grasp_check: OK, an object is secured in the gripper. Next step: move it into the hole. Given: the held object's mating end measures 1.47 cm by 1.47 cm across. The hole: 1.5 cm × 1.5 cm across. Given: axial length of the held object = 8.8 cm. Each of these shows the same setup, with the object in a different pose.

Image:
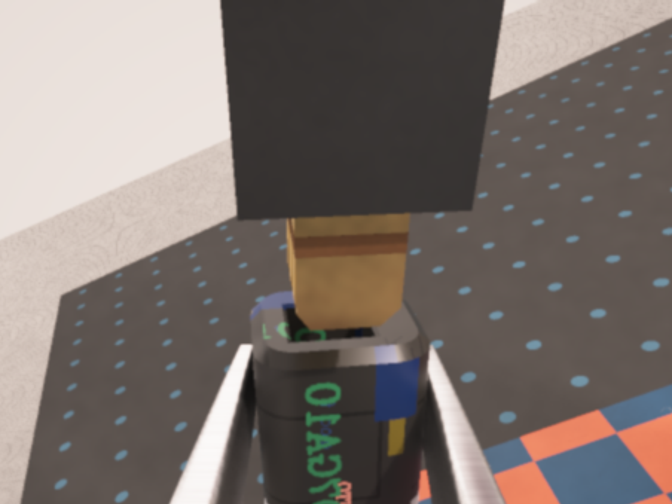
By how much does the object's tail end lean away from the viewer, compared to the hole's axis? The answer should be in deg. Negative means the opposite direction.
-7
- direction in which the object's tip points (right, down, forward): [-0.02, 0.80, 0.60]

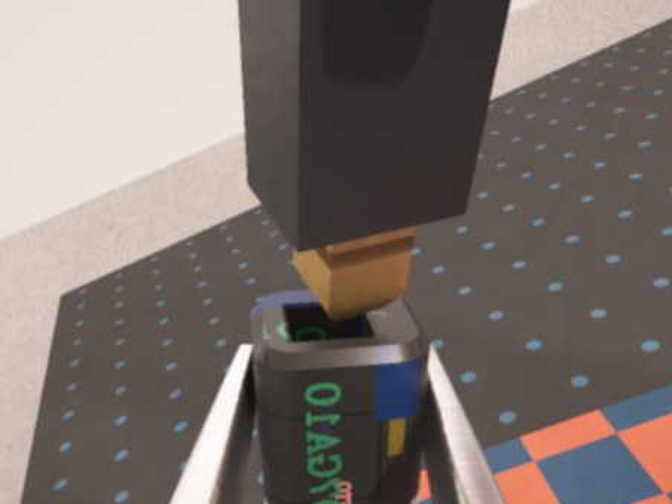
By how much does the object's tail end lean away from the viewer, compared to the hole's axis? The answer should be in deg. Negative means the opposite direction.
-14
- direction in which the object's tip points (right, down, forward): [-0.04, 0.72, 0.69]

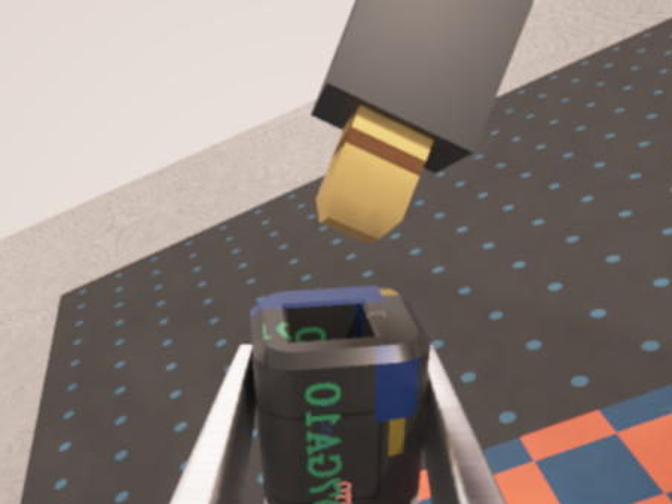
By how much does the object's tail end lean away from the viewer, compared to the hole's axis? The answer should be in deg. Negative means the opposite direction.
27
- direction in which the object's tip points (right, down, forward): [-0.37, 0.93, 0.04]

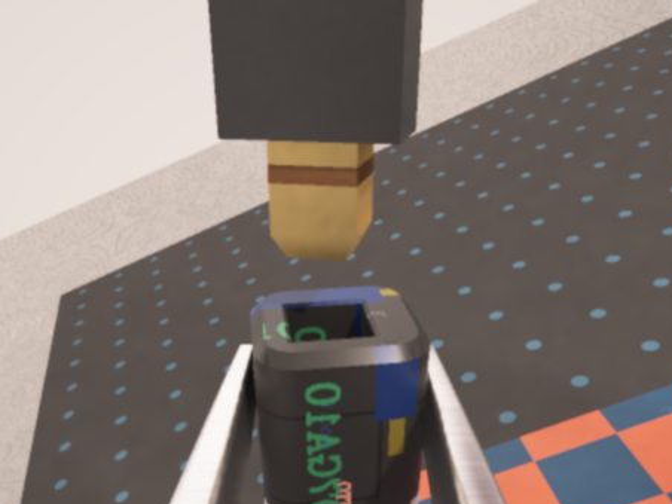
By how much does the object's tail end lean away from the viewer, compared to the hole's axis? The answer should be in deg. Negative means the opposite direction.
4
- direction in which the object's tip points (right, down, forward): [0.00, 0.90, 0.43]

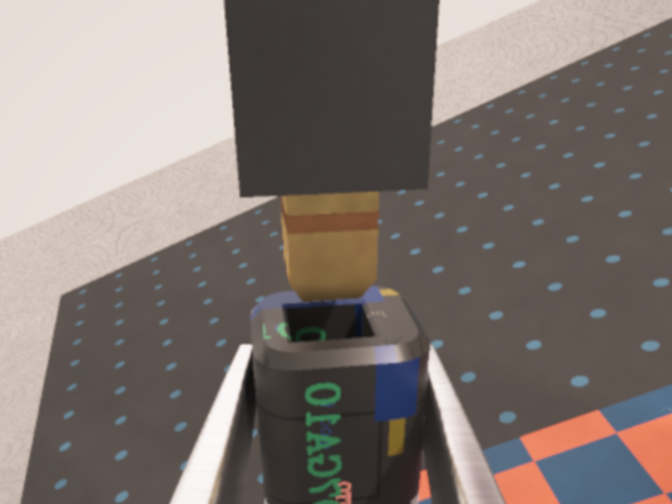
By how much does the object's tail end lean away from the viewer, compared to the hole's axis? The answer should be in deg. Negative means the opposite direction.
0
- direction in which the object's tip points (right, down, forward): [0.01, 0.87, 0.49]

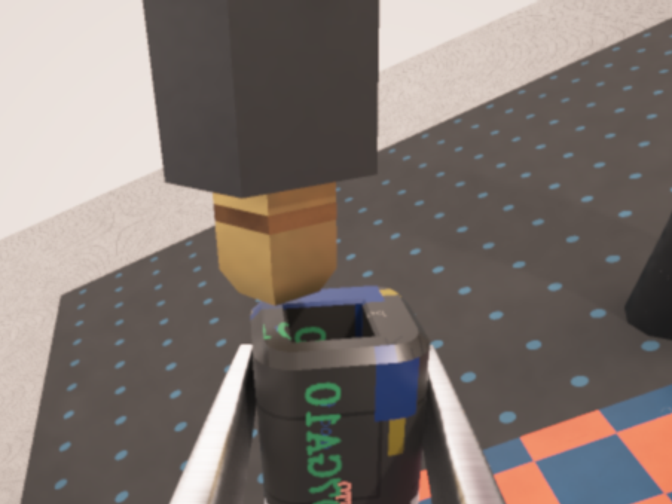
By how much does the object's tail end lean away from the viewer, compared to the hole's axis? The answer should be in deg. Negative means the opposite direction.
5
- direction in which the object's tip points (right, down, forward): [0.02, 0.91, 0.42]

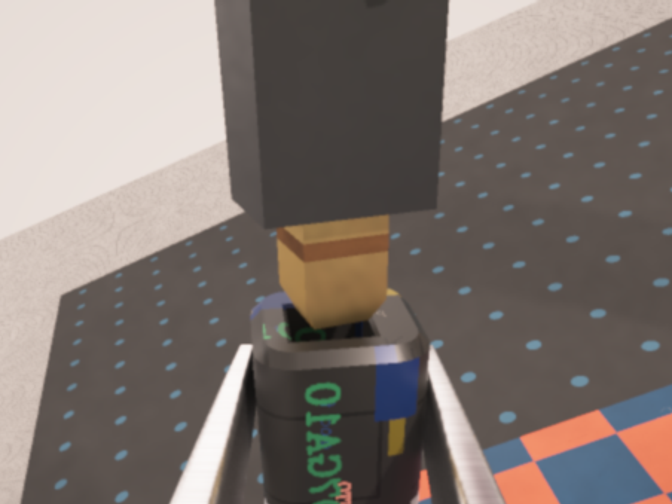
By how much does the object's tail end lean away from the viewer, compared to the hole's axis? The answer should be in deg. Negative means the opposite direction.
2
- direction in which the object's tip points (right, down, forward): [0.01, 0.89, 0.46]

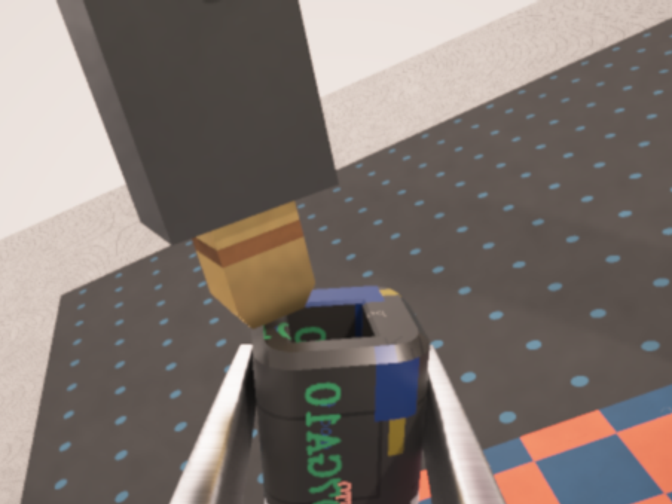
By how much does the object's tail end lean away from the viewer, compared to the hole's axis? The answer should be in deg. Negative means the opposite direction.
1
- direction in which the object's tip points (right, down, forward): [0.22, 0.85, 0.48]
